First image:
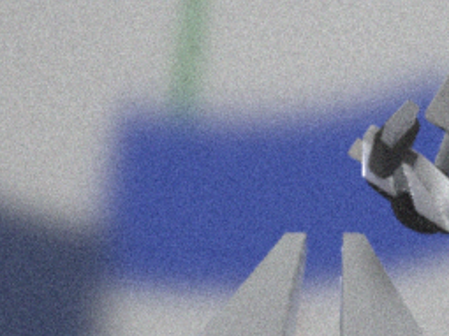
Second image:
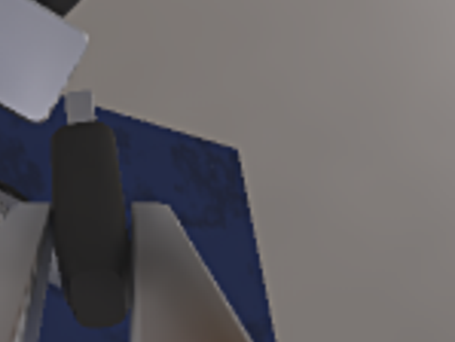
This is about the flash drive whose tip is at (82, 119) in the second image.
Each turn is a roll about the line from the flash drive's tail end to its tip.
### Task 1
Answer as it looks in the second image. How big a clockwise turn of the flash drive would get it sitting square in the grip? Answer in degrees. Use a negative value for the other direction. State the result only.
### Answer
5.3
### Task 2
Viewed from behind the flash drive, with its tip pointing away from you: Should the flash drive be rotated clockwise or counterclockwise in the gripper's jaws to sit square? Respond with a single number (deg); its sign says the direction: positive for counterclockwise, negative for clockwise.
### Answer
-5.3
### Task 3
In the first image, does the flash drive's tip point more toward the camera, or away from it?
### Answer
toward
